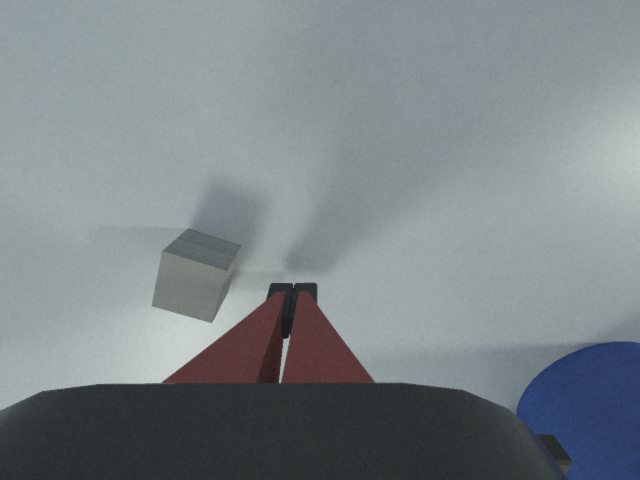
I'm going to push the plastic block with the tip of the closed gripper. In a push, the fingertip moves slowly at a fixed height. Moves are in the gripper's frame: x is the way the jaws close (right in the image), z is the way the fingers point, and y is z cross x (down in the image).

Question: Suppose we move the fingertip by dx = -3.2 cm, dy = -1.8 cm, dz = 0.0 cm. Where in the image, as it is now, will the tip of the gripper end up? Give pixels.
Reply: (208, 252)

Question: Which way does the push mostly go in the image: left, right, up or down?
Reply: left

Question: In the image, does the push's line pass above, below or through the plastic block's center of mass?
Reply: Above it

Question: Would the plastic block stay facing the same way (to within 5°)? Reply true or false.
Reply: false

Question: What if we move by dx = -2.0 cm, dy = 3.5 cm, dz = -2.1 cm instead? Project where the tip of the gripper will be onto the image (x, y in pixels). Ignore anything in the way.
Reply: (240, 398)
